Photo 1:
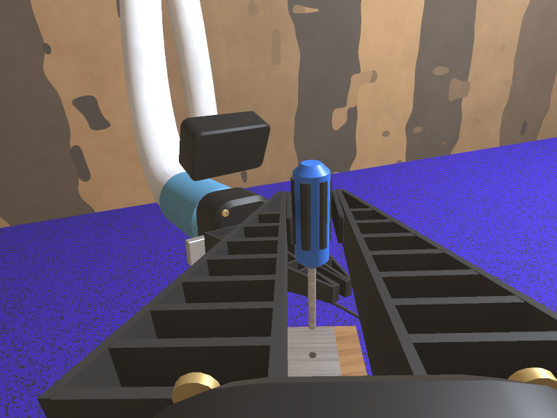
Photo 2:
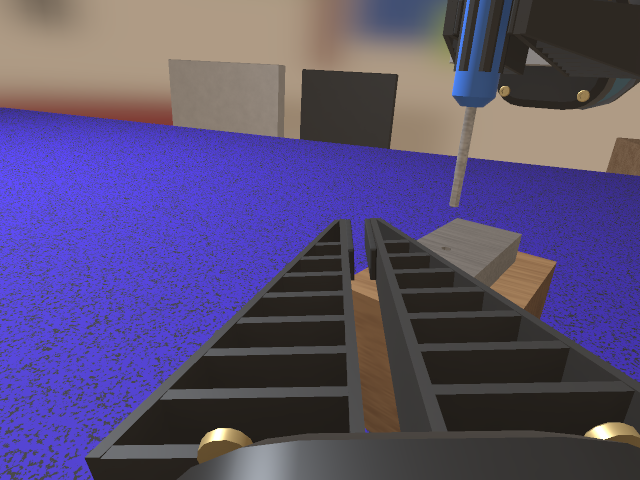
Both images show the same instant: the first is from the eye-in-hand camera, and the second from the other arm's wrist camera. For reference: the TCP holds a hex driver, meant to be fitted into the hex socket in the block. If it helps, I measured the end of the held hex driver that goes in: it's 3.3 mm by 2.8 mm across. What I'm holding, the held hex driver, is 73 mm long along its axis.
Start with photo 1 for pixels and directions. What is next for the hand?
It's lined up and straight, so guide it straight in.
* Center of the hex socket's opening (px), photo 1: (312, 355)
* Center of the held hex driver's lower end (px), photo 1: (312, 327)
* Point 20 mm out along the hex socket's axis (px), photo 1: (312, 320)
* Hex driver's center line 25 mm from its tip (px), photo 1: (312, 279)
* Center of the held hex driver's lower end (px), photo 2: (453, 206)
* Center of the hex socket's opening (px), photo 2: (446, 248)
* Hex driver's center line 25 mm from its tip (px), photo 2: (467, 131)
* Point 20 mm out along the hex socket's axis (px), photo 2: (456, 194)
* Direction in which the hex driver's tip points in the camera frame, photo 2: [-0.05, 0.93, 0.36]
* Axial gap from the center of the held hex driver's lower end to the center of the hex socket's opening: 16 mm
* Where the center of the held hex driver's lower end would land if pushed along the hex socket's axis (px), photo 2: (446, 248)
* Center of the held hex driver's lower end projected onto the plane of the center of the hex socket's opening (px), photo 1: (312, 355)
